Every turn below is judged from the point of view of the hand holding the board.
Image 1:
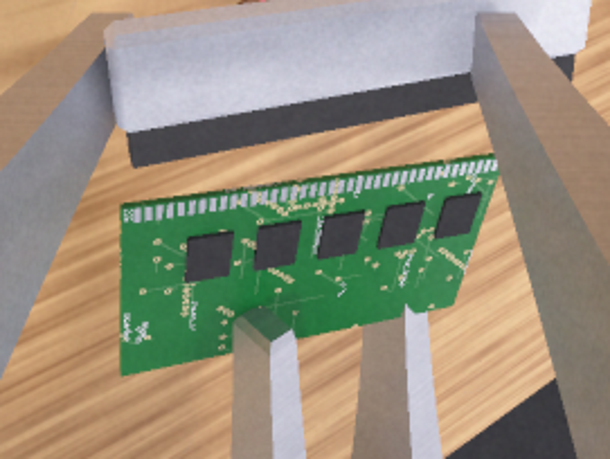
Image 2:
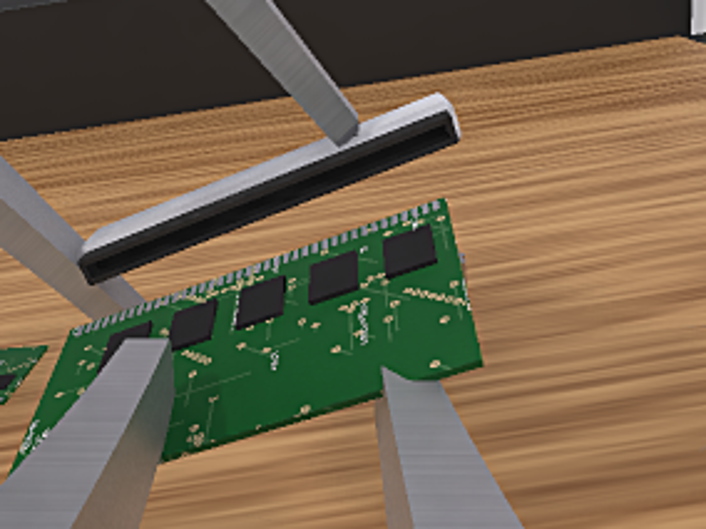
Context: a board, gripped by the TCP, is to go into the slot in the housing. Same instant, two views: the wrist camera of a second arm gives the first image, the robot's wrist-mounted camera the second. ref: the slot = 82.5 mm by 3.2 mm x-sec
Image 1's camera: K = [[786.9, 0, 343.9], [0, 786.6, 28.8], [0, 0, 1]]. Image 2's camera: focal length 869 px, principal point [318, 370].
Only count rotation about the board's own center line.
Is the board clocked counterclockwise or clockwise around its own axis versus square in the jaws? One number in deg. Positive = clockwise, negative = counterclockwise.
-22
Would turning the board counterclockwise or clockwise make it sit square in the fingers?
clockwise
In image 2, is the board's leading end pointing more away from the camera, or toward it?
away
